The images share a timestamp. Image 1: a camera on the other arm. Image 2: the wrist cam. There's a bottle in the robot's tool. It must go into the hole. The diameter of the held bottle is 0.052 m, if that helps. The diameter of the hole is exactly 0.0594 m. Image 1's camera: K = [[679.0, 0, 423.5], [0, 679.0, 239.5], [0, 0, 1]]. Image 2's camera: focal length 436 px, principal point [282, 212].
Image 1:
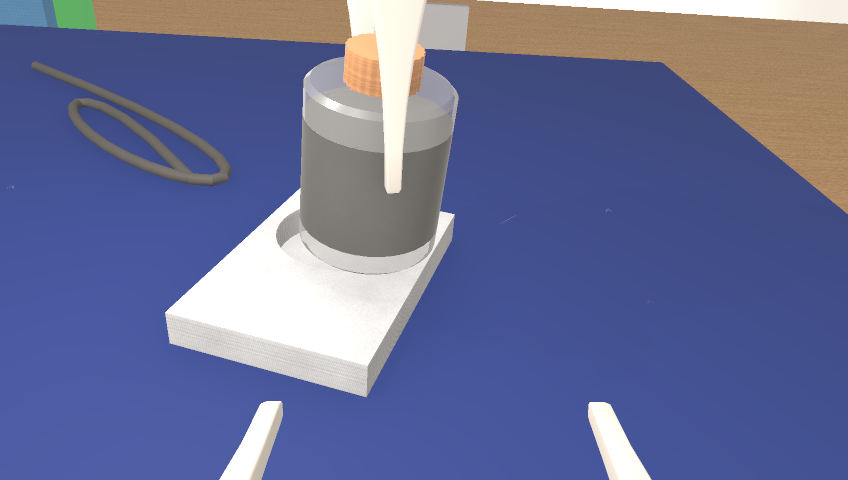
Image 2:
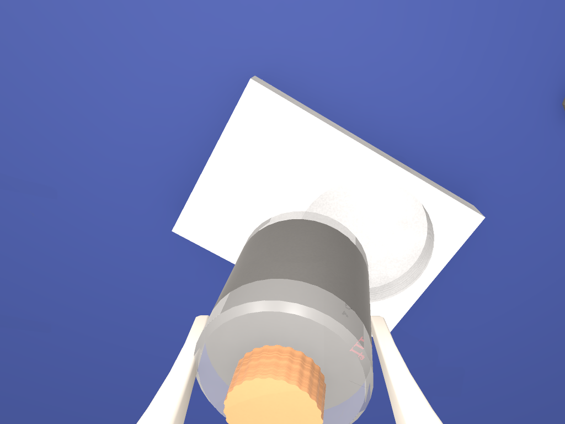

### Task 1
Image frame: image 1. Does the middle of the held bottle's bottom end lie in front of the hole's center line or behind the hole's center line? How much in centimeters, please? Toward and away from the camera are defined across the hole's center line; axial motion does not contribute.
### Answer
In front, 2.47 cm
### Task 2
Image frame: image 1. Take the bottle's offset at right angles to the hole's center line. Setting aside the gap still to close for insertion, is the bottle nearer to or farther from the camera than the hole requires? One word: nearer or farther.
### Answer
nearer
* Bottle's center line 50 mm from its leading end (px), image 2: [286, 350]
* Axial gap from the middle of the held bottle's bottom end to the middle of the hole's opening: 1.34 cm
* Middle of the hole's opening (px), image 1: [347, 232]
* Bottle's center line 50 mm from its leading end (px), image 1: [378, 117]
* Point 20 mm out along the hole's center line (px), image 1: [347, 191]
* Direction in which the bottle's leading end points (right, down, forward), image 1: [-0.13, 0.81, 0.57]
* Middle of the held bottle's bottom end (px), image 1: [367, 235]
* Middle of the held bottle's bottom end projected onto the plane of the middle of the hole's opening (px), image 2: [304, 252]
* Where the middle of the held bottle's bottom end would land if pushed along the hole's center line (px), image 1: [366, 264]
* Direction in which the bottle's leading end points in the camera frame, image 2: [0.15, -0.40, 0.90]
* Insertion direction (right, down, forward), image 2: [0.07, -0.37, 0.93]
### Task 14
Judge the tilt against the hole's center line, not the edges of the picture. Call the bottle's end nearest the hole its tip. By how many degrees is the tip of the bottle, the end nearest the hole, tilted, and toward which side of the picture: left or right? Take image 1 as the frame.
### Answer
3° to the left
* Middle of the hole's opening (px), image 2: [364, 244]
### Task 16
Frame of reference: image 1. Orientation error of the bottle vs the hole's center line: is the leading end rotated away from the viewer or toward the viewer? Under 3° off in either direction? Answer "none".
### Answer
Away
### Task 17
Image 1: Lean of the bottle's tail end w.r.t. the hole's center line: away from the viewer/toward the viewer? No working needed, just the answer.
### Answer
Toward
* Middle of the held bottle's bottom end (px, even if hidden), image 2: [304, 266]
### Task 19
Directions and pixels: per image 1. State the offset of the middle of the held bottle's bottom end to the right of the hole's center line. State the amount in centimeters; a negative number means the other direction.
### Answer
0.83
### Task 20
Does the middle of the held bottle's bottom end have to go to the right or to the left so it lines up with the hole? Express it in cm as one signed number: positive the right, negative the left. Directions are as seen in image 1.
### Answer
-0.83
